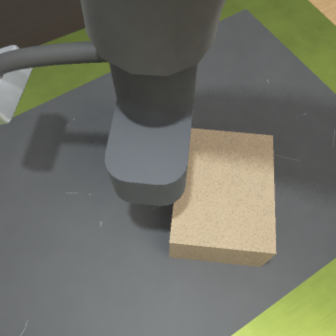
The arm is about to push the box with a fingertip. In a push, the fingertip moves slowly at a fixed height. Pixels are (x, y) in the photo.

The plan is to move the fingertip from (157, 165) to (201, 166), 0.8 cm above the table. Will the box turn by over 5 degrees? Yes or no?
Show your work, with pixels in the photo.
In the photo, it goes mostly right.
The center of mass is at (221, 196). Projected to the push's height, it's at (218, 204).
The push's line passes above the center of mass.
Pushing right, above the center of mass, turns it clockwise.
Answer: Yes
